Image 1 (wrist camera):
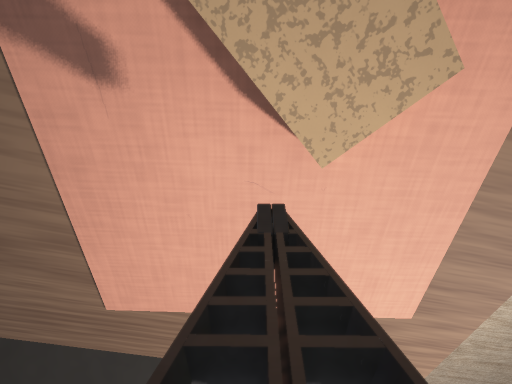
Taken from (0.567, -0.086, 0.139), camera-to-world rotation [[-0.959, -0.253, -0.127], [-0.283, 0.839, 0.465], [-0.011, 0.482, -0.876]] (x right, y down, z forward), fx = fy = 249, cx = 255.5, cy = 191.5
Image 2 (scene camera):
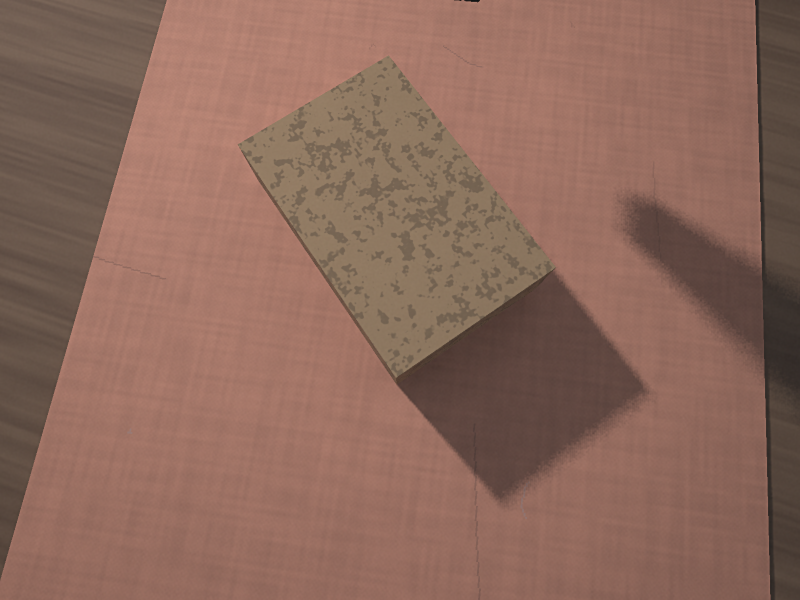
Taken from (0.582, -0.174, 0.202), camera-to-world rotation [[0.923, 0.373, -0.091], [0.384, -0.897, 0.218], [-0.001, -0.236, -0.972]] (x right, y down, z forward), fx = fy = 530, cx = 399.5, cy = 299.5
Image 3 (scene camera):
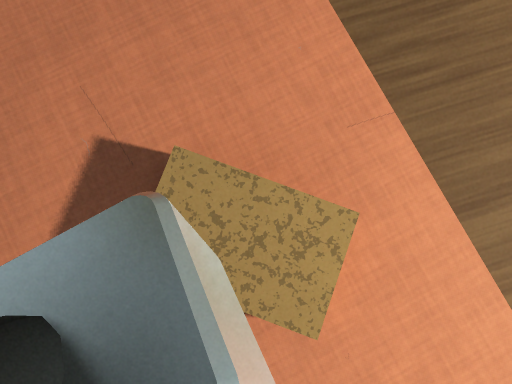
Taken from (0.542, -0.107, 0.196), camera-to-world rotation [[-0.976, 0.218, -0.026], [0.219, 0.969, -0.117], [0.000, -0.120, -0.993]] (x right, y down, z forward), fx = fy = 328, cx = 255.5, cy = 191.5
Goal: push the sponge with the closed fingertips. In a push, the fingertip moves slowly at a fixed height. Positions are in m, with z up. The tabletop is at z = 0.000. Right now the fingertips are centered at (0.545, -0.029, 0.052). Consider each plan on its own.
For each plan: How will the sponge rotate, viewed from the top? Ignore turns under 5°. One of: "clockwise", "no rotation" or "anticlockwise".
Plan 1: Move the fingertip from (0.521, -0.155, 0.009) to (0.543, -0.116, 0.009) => no rotation
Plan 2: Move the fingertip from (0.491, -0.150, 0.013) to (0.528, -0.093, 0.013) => clockwise
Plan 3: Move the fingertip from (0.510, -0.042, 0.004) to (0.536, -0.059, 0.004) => clockwise
